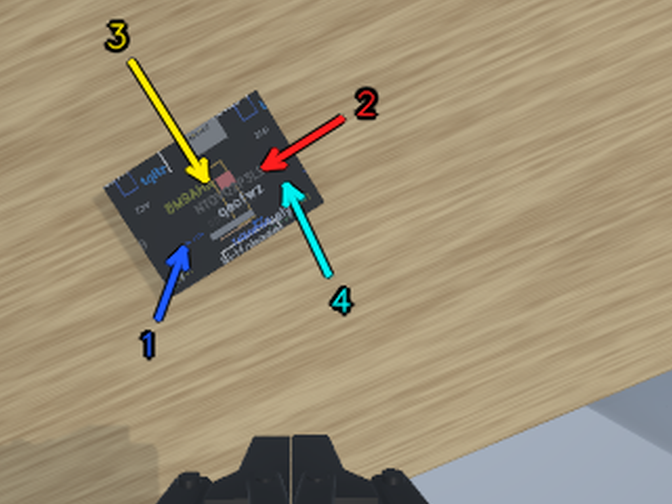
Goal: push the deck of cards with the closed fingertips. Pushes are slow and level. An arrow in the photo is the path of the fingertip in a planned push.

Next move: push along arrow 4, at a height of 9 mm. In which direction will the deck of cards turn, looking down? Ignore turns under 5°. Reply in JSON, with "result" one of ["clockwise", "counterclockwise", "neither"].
{"result": "counterclockwise"}
